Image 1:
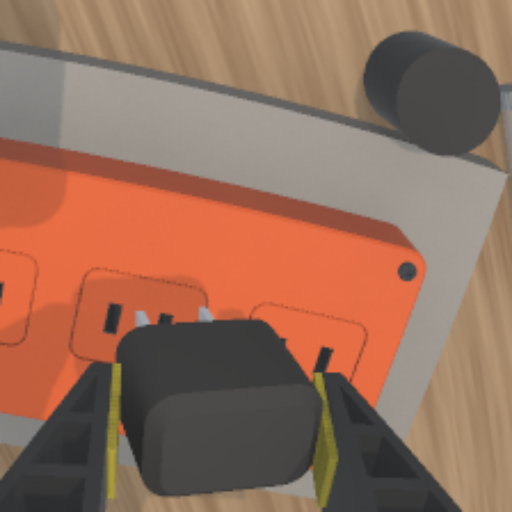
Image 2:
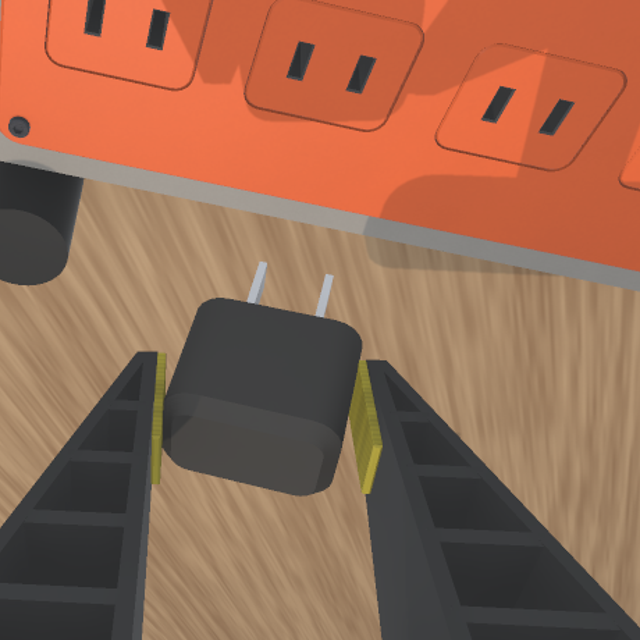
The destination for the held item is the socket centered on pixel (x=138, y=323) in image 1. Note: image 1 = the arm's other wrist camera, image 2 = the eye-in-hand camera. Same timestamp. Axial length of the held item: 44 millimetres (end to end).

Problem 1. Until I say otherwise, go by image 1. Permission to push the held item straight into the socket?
Not yet. Swing the held item's tail end 11.0 degrees to the left and 3.6 degrees toward the viewer, pivoting on its tip. Turn it 10.8 degrees clockwise, as seen from its tail end. Shift the held item 7 mm to the left and 19 mm away from the viewer. Then slide it straight in.
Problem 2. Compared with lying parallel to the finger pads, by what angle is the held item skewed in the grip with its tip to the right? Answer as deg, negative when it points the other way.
-13.4
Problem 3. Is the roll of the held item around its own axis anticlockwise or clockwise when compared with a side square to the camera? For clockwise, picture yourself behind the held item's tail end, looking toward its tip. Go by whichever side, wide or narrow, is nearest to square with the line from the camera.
Clockwise
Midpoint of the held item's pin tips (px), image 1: [170, 322]
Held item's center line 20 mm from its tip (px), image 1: [197, 373]
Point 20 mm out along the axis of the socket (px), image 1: [139, 360]
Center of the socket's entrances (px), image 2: [330, 68]
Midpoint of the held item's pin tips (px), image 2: [294, 279]
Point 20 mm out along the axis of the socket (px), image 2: [333, 128]
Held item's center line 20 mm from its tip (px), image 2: [273, 352]
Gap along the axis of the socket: 41 mm
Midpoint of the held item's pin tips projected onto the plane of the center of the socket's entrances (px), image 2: [293, 147]
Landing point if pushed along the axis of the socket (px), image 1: [161, 250]
